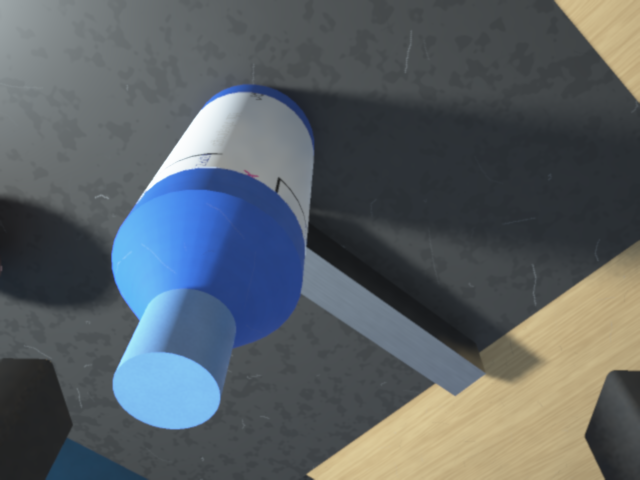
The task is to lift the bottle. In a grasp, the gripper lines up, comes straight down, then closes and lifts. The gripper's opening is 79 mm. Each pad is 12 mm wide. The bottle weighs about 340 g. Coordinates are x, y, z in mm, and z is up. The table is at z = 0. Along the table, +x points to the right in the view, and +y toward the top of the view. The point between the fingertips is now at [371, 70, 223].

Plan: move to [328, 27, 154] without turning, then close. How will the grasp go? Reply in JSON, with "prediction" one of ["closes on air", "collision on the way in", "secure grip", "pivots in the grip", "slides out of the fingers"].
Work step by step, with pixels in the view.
Open fingertips: [57, 322] and [319, 326]
Their height above the table: 154 mm
Way in: clear.
The fingers overlap it by 25 mm from their tips.
Width at the pads: 27 mm
Once gripped, the pads press on it head-on.
Weight: about 340 g
Center of mass: [232, 206], 2 mm horizontally from the middle of where it's gripped
The pads can hold that.
Answer: {"prediction": "secure grip"}
